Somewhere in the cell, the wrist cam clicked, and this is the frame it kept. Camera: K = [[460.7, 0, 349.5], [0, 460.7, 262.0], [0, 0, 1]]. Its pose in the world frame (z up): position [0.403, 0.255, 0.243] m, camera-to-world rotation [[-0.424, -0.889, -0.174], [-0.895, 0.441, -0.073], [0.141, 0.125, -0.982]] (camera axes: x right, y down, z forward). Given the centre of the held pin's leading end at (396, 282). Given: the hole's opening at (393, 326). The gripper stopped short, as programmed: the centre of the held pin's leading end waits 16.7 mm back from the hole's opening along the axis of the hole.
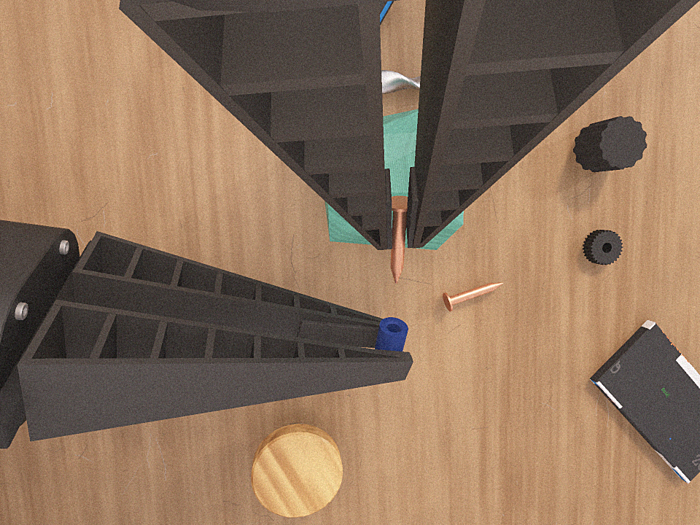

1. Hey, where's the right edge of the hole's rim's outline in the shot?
(400, 328)

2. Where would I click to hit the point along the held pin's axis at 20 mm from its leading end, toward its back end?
(398, 237)

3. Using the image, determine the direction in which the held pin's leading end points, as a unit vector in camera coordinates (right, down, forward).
[0.01, 0.84, 0.54]

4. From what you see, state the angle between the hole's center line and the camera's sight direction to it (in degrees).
51

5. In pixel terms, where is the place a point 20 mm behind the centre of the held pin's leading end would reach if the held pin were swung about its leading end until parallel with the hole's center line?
(405, 237)

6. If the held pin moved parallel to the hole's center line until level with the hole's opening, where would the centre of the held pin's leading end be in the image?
(388, 316)

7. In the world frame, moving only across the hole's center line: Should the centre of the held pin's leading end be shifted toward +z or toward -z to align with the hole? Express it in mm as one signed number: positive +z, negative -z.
5

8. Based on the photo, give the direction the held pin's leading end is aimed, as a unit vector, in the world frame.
[-0.85, 0.33, -0.42]

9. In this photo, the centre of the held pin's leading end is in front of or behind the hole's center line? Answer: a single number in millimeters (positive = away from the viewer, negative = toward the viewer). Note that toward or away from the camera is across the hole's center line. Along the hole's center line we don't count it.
5

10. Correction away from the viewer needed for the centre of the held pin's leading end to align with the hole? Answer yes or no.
no

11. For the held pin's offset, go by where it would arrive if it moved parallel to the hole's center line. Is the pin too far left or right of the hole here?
left
